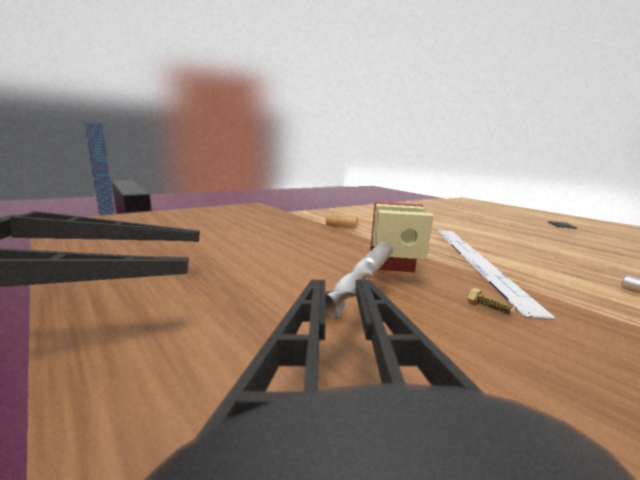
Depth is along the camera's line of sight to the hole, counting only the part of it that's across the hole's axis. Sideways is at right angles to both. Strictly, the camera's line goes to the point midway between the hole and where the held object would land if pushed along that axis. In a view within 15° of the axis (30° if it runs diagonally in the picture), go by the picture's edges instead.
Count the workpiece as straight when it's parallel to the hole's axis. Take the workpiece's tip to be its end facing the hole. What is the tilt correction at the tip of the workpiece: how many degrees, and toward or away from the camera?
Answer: 11° toward the camera

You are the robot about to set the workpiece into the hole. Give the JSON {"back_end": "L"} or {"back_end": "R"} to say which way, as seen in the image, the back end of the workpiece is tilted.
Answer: {"back_end": "L"}

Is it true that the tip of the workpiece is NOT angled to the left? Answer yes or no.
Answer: yes

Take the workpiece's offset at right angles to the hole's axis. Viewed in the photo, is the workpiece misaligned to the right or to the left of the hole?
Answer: Left
